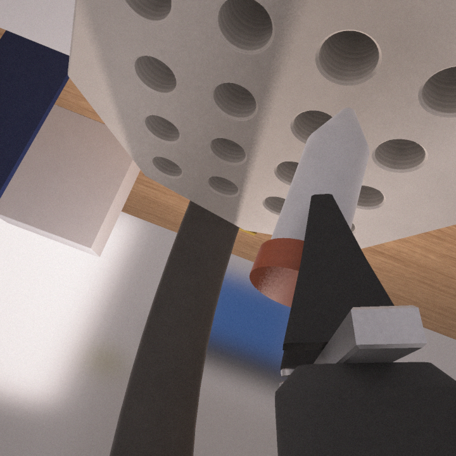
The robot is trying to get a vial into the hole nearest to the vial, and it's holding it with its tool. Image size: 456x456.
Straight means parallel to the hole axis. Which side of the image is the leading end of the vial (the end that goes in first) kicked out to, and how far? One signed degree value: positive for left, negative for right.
-2°
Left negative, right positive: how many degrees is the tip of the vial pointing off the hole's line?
2°
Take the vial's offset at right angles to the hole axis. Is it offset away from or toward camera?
Away
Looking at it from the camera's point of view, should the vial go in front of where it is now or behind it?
front
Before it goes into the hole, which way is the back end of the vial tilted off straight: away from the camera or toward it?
The back end is tilted 5° toward the camera.
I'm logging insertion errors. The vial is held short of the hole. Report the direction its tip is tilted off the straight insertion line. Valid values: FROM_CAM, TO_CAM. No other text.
FROM_CAM
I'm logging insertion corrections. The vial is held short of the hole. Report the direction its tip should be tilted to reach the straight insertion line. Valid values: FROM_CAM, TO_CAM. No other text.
TO_CAM
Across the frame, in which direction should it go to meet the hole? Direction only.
left
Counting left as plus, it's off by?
-6.0 mm
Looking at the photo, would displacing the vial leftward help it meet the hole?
Yes
